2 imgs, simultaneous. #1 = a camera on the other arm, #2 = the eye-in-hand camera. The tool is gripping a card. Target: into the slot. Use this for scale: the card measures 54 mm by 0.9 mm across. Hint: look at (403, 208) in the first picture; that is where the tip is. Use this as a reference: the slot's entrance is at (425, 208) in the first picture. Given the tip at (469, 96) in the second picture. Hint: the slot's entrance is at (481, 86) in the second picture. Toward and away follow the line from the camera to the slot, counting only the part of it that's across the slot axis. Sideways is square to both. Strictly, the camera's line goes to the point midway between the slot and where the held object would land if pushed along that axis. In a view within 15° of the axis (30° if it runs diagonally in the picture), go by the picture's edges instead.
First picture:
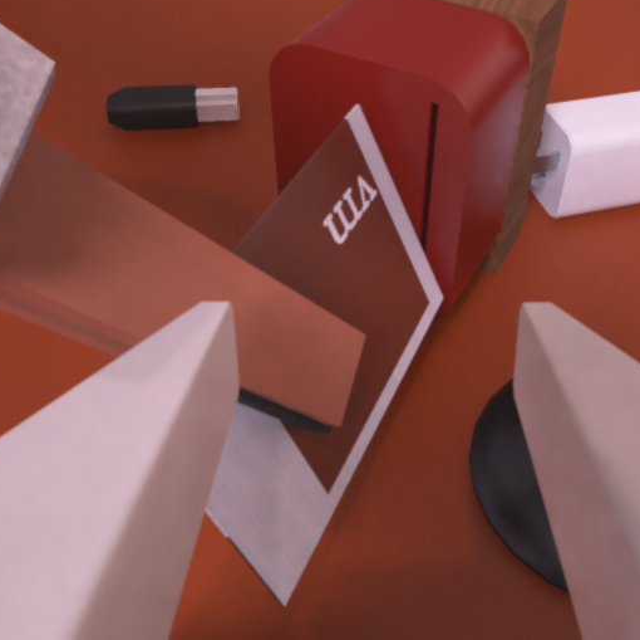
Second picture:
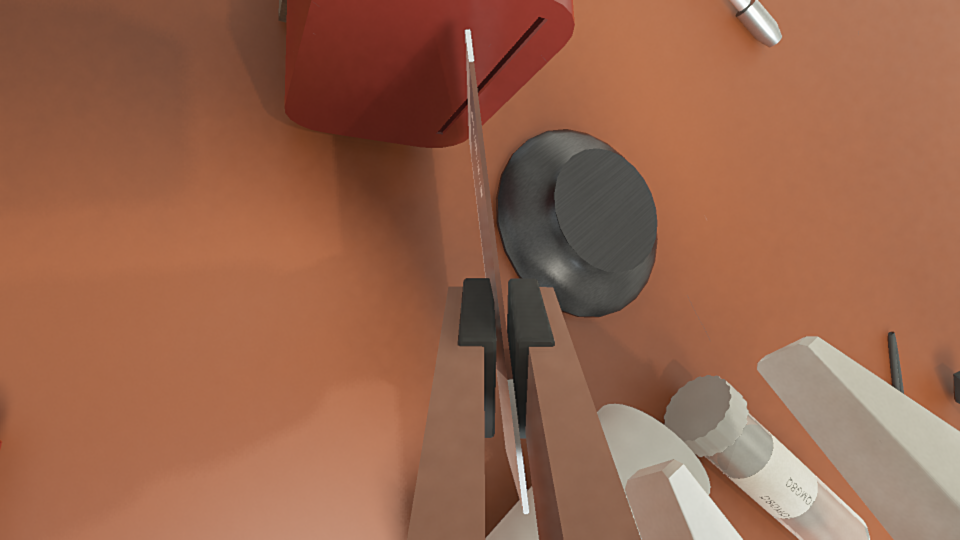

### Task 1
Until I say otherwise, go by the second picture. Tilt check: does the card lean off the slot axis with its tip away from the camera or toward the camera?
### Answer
Toward
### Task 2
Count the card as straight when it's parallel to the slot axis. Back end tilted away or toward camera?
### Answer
away
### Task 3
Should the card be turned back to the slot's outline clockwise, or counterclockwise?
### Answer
clockwise
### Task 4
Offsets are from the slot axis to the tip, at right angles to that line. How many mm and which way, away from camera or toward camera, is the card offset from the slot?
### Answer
2.8 mm toward the camera.
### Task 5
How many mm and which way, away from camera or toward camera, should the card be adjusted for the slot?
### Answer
2.8 mm away from the camera.
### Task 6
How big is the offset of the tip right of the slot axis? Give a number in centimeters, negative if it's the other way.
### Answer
-0.31
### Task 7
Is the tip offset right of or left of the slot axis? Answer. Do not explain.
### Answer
Left
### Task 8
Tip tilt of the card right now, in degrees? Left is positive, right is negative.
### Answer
+4°
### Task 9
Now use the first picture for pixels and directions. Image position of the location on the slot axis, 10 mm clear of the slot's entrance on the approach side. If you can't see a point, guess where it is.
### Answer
(406, 231)
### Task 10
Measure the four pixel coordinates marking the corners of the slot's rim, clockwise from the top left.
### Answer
(430, 107), (436, 109), (420, 290), (415, 289)
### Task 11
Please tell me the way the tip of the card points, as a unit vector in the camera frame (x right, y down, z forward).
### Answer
[0.38, -0.64, 0.66]
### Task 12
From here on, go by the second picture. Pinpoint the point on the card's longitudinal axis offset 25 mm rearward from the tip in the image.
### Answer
(481, 199)
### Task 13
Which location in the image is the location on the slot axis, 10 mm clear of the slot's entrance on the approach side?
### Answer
(483, 125)
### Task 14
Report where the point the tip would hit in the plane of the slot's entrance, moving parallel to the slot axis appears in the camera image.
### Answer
(468, 81)
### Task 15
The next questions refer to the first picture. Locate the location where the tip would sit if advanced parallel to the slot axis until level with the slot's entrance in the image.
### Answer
(410, 199)
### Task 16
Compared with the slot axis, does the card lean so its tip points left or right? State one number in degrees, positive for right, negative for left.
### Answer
-5
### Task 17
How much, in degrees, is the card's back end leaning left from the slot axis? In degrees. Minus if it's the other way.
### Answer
-5
